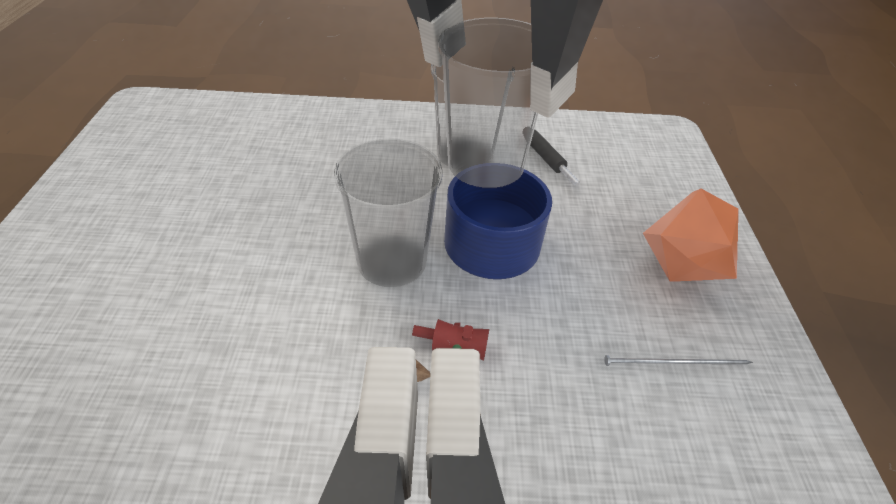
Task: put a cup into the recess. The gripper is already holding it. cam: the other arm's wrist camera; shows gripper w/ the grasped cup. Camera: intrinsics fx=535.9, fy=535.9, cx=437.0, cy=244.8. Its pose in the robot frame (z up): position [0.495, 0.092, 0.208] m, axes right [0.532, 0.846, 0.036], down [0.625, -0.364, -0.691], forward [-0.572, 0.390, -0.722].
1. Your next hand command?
Move the cup 8.7 mm to the right. Then guide it straight in.
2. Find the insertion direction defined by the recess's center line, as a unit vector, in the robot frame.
[0.00, 0.00, -1.00]
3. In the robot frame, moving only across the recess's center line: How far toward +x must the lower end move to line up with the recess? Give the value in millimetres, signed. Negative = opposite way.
6.6
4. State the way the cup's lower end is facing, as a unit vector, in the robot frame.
[0.02, 0.01, -1.00]
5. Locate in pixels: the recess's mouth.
(499, 194)
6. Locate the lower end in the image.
(486, 163)
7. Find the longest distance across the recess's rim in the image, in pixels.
94 px
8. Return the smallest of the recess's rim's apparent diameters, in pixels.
61 px
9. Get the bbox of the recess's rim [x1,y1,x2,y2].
[452, 165, 546, 227]
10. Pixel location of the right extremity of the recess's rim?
(546, 201)
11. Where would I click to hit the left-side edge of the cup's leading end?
(448, 159)
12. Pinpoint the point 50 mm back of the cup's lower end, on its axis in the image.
(496, 65)
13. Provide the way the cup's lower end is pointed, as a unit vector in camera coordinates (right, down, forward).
[-0.02, 0.70, 0.72]
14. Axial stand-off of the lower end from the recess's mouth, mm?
17.3 mm
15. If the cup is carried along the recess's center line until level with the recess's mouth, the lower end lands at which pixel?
(482, 191)
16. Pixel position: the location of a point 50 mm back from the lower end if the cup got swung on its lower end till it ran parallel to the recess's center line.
(498, 65)
